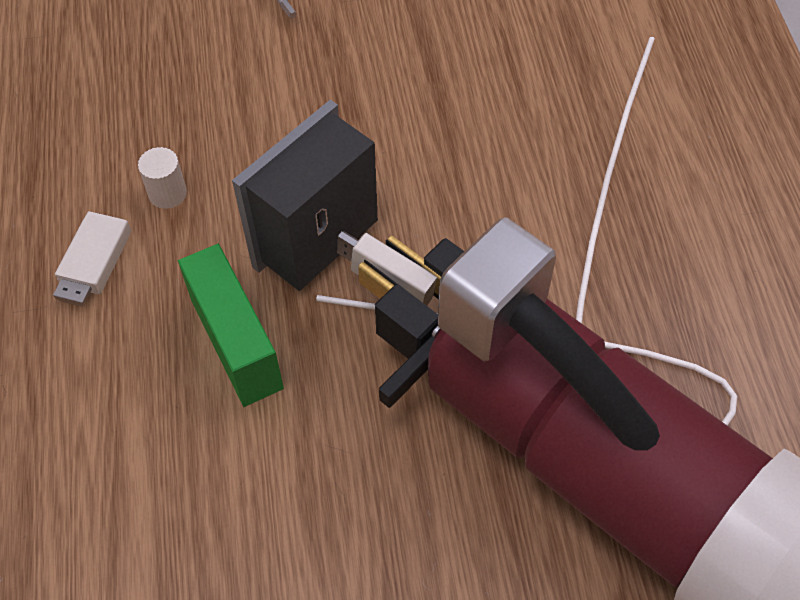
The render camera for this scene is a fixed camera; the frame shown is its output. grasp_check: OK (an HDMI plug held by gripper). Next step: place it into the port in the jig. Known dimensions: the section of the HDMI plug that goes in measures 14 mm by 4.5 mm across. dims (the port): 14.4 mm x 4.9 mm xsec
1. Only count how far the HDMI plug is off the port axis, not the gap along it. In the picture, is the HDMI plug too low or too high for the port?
It's too low in the picture.
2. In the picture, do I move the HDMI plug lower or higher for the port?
Move it higher in the picture.
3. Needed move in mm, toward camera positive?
4.3 mm
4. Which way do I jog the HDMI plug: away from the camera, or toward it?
toward
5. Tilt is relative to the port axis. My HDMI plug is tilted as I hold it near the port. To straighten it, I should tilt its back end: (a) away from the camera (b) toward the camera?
b
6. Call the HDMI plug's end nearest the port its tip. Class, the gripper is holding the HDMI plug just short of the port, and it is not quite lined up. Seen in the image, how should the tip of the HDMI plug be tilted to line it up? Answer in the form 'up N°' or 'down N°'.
up 5°
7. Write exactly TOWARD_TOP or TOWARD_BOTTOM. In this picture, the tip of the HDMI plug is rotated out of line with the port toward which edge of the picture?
TOWARD_BOTTOM
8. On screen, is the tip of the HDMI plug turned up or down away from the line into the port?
down
